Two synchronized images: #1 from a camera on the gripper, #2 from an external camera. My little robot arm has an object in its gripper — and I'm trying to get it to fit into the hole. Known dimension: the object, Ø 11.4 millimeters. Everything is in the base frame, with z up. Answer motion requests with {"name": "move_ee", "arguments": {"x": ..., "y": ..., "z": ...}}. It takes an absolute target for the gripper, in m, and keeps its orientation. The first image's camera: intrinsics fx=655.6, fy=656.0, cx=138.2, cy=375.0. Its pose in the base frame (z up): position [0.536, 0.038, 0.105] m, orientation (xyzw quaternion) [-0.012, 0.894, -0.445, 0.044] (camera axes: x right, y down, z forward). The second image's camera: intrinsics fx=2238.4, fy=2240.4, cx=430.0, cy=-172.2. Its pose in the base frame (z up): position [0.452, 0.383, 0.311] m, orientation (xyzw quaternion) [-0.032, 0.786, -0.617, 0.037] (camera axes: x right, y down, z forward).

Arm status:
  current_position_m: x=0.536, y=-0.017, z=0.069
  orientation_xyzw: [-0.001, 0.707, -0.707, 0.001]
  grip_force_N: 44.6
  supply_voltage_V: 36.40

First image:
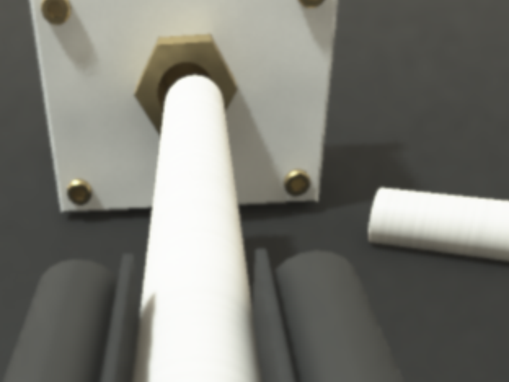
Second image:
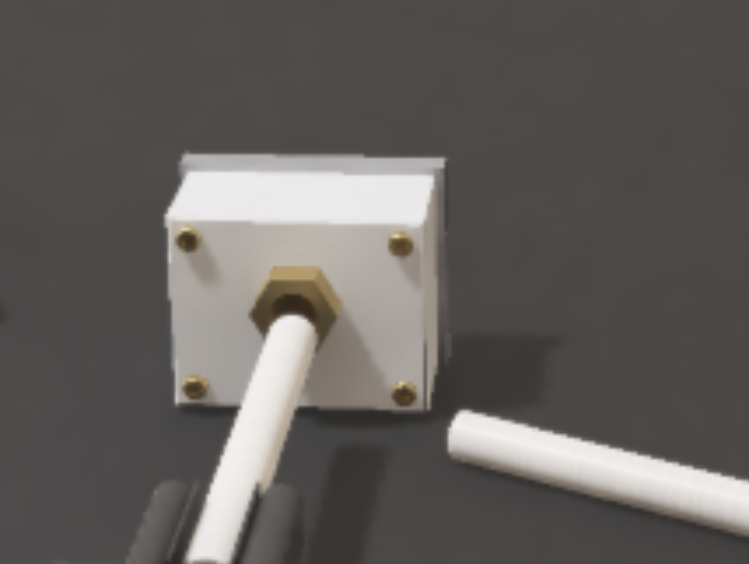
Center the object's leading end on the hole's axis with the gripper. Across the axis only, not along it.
{"name": "move_ee", "arguments": {"x": 0.538, "y": -0.017, "z": 0.069}}
